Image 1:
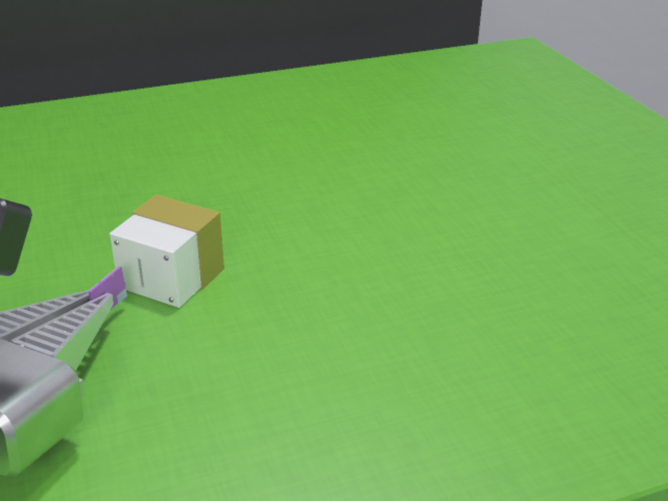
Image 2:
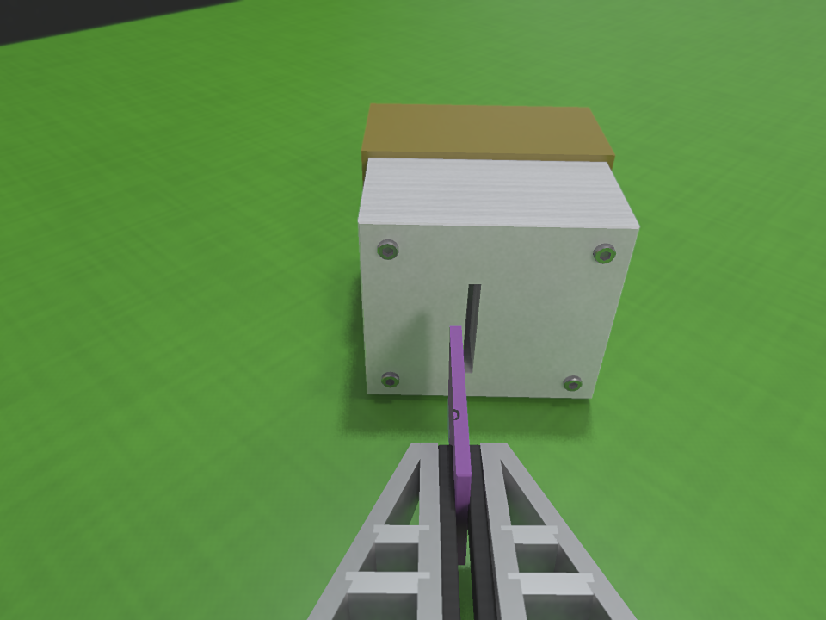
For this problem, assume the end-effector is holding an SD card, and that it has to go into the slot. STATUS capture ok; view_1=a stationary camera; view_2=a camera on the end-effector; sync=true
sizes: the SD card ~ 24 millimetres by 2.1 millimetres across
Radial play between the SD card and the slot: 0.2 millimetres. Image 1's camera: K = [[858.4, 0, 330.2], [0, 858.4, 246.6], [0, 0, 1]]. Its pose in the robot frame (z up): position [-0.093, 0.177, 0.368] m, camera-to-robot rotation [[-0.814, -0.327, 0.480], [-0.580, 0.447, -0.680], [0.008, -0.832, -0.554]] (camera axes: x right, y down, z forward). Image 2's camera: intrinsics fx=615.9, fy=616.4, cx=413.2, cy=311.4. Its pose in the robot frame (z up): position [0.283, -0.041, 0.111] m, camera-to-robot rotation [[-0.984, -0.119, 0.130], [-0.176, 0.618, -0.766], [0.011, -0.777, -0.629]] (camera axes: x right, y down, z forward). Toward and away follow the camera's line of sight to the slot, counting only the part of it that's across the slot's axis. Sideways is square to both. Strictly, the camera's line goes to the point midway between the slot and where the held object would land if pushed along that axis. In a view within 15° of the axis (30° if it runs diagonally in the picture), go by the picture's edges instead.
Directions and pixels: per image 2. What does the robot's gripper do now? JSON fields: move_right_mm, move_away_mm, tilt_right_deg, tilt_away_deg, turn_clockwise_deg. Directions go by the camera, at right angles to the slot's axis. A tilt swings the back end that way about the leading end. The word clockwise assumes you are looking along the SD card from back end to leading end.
{"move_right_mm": 3.8, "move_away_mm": 1.6, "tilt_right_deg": 0, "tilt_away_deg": 0, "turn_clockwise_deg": 2}
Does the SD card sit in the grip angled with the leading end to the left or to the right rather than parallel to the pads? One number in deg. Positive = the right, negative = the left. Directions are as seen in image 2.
0
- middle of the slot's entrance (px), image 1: (140, 273)
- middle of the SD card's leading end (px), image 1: (123, 280)
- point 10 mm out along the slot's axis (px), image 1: (131, 280)
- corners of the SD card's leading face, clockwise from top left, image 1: (119, 265), (121, 266), (127, 295), (124, 294)
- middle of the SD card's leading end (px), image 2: (454, 373)
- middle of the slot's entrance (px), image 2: (470, 331)
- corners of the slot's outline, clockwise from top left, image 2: (468, 284), (481, 284), (472, 373), (461, 373)
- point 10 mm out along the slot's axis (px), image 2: (473, 364)
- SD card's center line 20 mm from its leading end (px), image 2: (458, 459)
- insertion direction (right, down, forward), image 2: [0.02, -0.63, 0.78]
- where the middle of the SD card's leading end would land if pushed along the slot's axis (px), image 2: (451, 326)
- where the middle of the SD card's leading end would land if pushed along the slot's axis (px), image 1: (136, 270)
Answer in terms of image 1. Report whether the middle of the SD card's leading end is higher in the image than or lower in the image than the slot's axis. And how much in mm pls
3.7 mm higher
